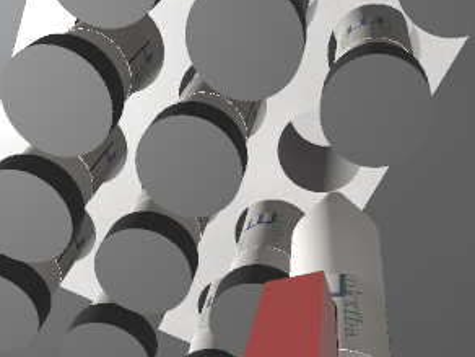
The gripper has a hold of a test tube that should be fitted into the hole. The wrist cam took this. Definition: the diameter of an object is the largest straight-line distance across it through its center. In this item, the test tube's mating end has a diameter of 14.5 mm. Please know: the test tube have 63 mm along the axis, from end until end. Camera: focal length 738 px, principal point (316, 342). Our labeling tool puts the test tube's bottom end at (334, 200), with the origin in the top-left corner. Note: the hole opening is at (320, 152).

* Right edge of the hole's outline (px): (363, 157)
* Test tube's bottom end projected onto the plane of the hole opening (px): (339, 147)
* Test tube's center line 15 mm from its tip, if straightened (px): (331, 238)

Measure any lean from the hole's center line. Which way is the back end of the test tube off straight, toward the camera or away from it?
Away from the camera, by 7°.

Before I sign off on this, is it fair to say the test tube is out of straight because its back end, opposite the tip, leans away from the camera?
Yes

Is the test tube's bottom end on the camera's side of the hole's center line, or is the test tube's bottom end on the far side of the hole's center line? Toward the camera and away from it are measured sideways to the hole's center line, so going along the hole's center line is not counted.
Camera's side

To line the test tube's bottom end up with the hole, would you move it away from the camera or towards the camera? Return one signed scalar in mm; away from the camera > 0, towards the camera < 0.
+1.4

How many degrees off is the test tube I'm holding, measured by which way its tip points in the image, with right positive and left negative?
-3°
